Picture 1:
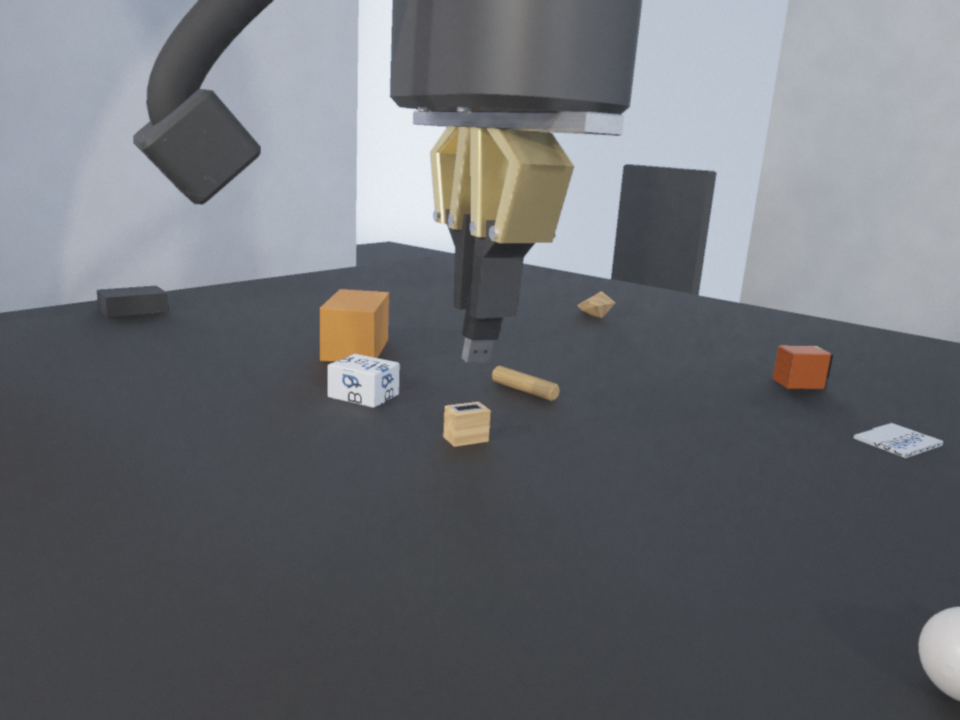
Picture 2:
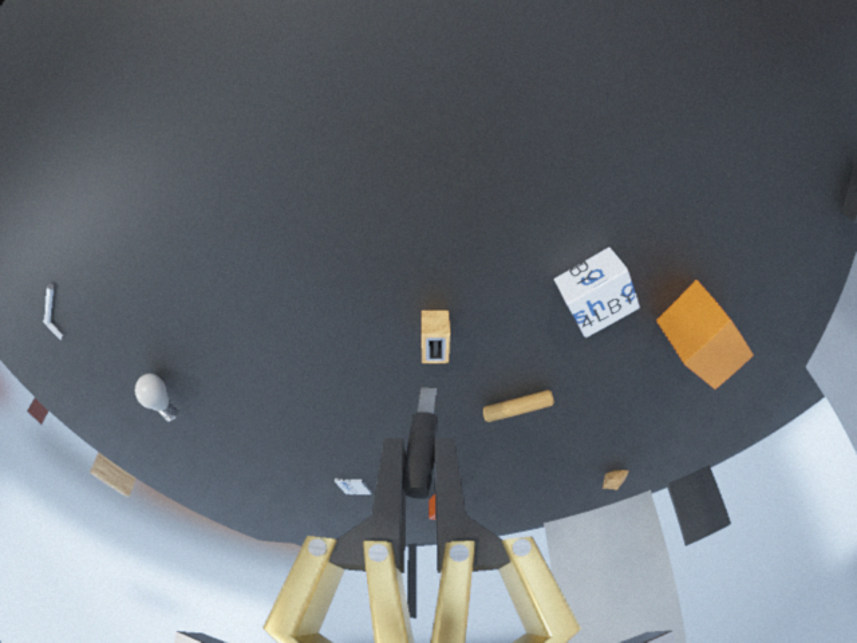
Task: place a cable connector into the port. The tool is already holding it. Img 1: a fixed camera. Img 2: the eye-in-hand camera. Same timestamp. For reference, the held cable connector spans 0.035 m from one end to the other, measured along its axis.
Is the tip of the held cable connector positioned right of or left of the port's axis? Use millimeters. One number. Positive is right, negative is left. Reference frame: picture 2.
-3

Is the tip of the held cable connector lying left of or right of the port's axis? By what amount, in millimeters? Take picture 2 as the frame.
Left, 3 mm

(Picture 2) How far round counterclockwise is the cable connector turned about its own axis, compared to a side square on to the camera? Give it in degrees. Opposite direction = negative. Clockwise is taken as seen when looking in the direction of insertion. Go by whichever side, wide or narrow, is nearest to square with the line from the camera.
4.3

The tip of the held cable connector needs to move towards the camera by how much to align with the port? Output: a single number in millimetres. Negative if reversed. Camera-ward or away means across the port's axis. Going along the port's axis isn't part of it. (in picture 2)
1

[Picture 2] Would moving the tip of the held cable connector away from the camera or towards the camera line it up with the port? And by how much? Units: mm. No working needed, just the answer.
Towards, 1 mm

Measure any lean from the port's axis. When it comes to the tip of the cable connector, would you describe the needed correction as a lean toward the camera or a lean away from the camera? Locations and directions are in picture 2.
Away

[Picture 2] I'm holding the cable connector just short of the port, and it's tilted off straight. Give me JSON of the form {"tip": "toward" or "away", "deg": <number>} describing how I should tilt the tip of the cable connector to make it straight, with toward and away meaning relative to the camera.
{"tip": "away", "deg": 4.0}

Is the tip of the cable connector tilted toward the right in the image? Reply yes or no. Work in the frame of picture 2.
yes

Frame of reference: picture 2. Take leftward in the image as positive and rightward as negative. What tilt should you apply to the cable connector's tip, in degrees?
6.9°

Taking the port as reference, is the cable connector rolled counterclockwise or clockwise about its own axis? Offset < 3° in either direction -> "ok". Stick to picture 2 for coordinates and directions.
ok
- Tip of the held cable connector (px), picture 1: [475, 360]
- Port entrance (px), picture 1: [467, 407]
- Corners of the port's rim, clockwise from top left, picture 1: [453, 407], [476, 404], [482, 408], [458, 411]
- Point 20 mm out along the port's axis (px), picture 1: [470, 362]
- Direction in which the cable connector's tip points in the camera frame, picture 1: [-0.18, 0.92, 0.36]
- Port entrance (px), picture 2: [435, 349]
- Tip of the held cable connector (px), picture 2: [428, 395]
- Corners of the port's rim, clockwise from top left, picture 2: [428, 339], [442, 339], [442, 359], [428, 359]
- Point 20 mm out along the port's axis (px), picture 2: [437, 390]
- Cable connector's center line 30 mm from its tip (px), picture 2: [418, 477]
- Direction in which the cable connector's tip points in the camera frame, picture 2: [0.10, -0.71, 0.70]
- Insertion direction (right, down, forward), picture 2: [-0.02, -0.66, 0.75]
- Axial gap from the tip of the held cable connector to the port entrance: 21 mm
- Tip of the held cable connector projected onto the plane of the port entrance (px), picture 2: [428, 351]
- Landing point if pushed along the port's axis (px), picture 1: [472, 409]
